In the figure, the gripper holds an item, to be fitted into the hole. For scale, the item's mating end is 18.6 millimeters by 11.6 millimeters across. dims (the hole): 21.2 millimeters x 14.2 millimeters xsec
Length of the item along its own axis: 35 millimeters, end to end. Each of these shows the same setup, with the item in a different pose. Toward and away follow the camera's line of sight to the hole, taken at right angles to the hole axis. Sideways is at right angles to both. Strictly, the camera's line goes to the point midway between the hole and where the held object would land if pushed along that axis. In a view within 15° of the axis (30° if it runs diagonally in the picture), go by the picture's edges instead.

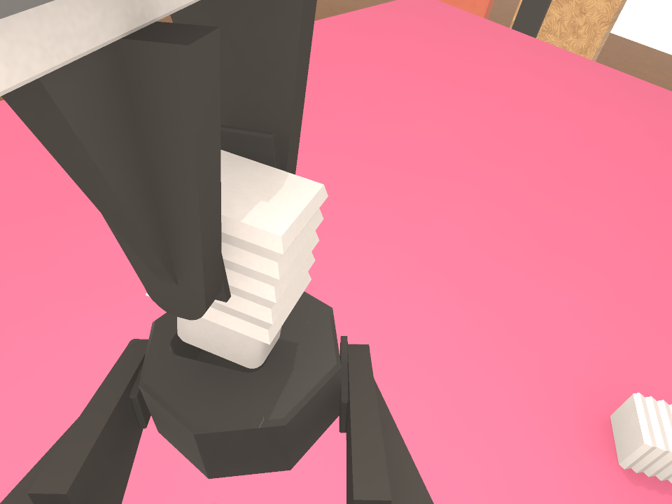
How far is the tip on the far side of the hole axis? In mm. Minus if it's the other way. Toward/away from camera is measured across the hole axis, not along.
-2.7
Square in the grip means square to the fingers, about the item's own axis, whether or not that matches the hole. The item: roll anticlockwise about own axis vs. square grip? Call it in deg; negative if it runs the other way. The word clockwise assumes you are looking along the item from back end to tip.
0
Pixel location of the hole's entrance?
(225, 337)

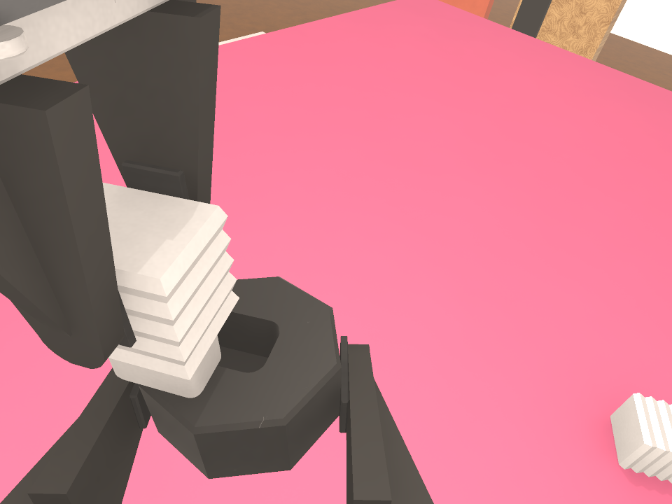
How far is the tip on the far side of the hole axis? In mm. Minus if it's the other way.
-3.2
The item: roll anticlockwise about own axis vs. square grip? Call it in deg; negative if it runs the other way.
0
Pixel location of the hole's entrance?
(225, 337)

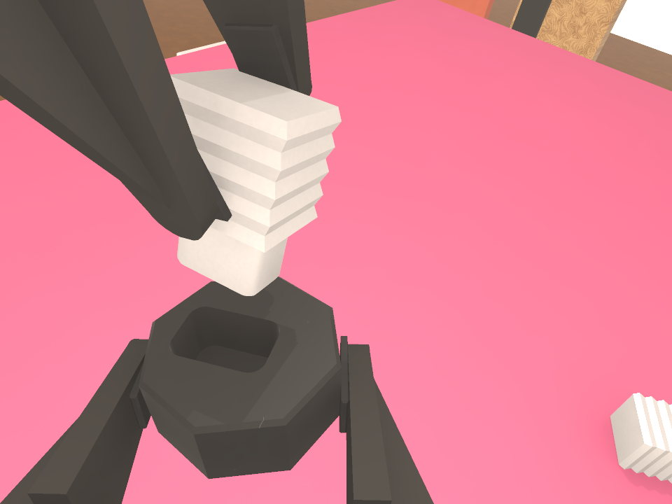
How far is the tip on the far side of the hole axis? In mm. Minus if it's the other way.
+4.7
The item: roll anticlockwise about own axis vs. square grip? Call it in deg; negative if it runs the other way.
-4
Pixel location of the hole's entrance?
(225, 337)

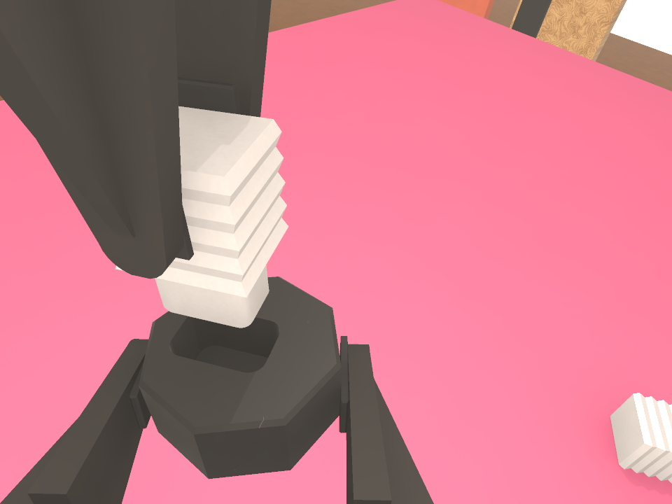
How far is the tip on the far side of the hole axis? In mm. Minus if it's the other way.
0.0
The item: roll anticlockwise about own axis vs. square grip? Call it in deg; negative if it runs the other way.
0
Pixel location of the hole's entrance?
(225, 337)

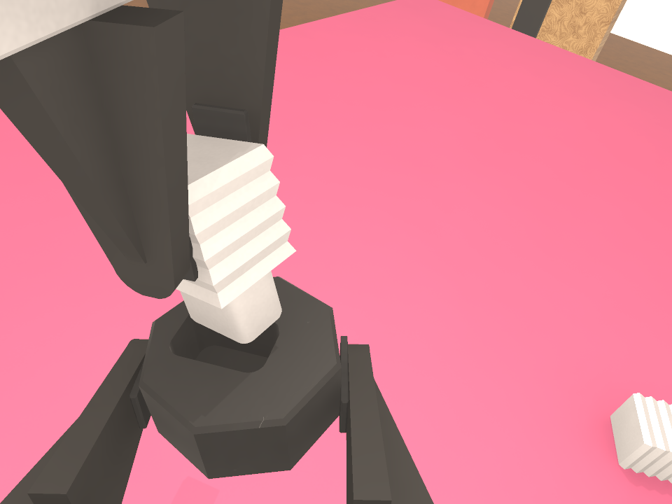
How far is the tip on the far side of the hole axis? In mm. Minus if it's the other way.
+1.3
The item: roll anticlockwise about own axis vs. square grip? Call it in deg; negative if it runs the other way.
-20
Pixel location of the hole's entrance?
(225, 337)

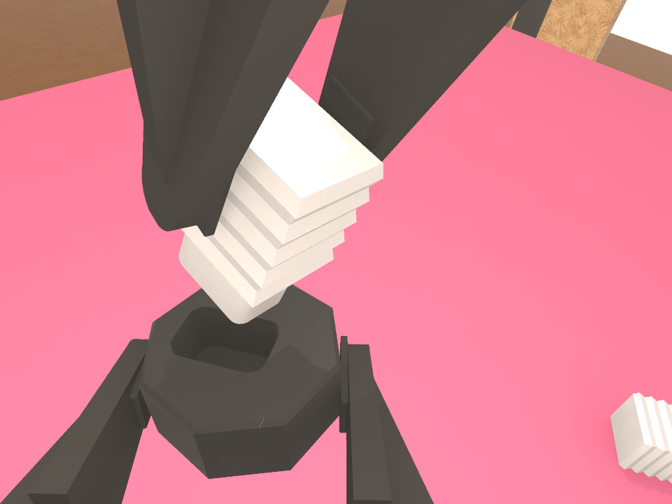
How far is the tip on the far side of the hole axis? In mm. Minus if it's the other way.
-2.1
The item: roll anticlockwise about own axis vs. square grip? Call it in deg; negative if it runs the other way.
+10
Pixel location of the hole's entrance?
(225, 337)

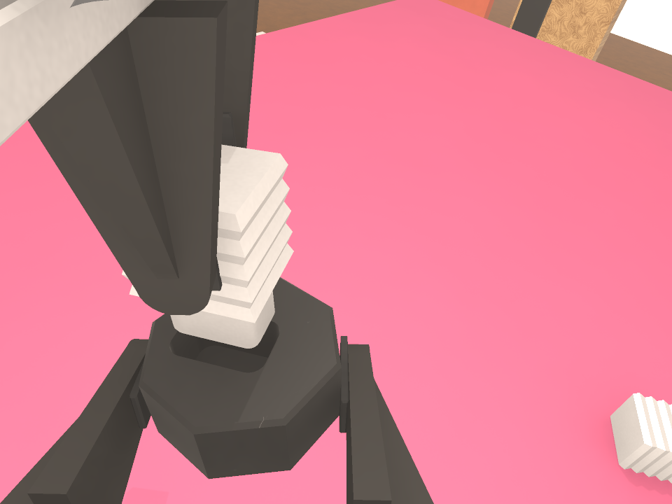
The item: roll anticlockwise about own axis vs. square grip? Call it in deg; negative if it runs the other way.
-15
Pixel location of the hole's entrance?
(225, 337)
